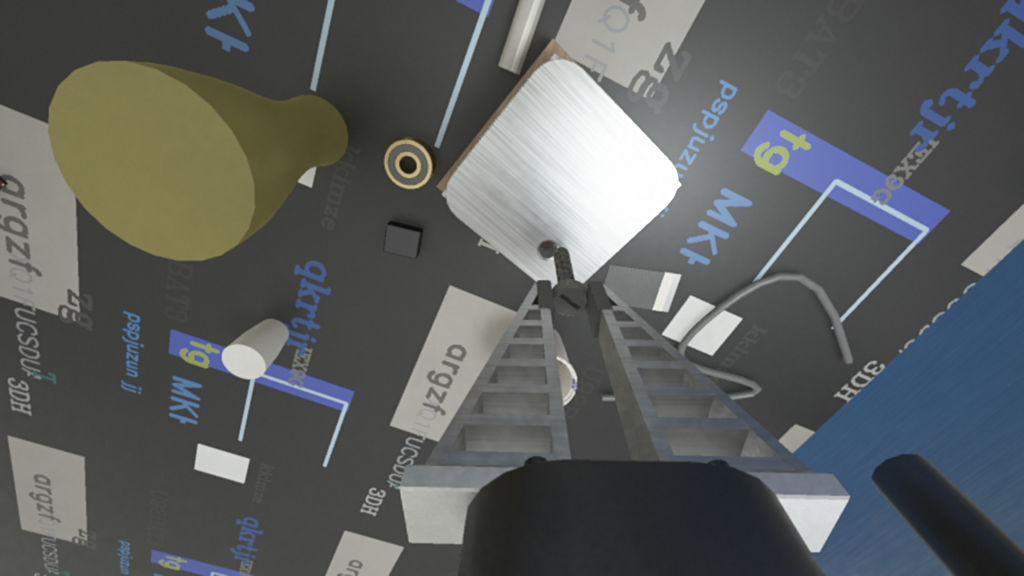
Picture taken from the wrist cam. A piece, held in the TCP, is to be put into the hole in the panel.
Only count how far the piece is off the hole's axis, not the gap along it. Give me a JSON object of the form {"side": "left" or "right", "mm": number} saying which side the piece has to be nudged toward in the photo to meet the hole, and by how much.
{"side": "left", "mm": 6}
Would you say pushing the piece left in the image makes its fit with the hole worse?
No
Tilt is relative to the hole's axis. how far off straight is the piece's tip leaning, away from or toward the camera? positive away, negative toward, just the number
-6°
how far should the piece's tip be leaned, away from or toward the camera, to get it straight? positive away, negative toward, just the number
+6°
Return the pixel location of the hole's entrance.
(548, 250)
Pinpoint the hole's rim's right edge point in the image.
(557, 248)
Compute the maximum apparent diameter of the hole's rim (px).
19
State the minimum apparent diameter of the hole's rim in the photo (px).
17
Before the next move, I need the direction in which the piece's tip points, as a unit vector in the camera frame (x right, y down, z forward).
[0.01, -0.54, 0.84]
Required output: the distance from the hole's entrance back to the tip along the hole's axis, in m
0.005
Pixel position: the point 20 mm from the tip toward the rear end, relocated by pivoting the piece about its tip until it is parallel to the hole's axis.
(565, 270)
